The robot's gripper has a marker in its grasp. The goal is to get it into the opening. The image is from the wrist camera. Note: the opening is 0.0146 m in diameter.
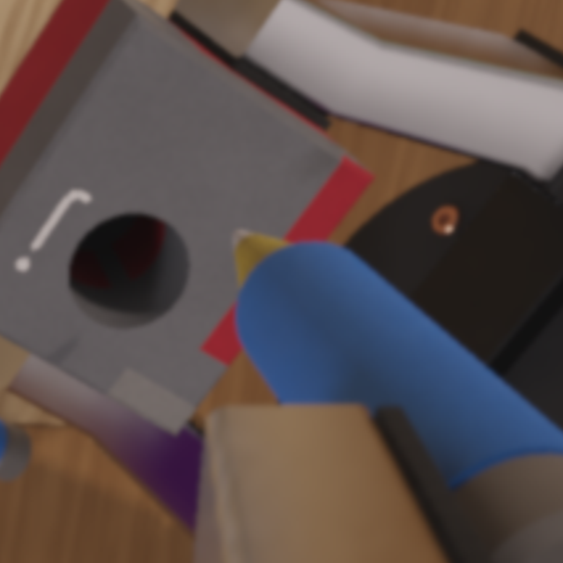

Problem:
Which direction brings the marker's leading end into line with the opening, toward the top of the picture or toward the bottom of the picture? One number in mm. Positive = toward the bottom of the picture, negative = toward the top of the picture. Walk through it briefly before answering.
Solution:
Leading end at [238, 235], opening at [129, 271]
Gap along the axis ≈ 11.4 mm
Pushed straight in, it lands at [212, 202]
Its miss has a component of 66.9 px toward the top of the picture
Scale that way ≈ 8.16 px/mm
Offset = 66.9 / 8.16 = 8.2 mm
Answer: +8.2
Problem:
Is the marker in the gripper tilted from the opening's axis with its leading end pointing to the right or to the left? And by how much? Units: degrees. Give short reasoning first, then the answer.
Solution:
Leading end at [238, 235]
50 mm back along its center line: [368, 380]
If it were straight, that would be at [407, 449]
The difference has a component of 46.9 px to the left
At about 12.57 px/mm, that's 46.9 / 12.57 = 3.7 mm
Its rear end leans asin(3.7 / 50) = 4° that way, so its leading end points to the right
Answer: right, 4°
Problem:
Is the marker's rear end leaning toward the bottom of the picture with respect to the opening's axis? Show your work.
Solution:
Leading end at [238, 235]
50 mm back along its center line: [368, 380]
If it were straight, that would be at [407, 449]
The difference has a component of 69.2 px toward the top of the picture
At about 11.71 px/mm, that's 69.2 / 11.71 = 5.9 mm
Its rear end leans asin(5.9 / 50) = 7° that way, so its leading end points toward the bottom of the picture
Answer: no
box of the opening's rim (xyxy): [68, 213, 189, 328]
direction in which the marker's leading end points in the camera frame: [-0.02, -0.36, 0.93]
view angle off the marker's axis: 17°
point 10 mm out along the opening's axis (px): [146, 303]
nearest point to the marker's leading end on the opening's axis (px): [149, 308]
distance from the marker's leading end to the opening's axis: 12.4 mm
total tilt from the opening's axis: 8°
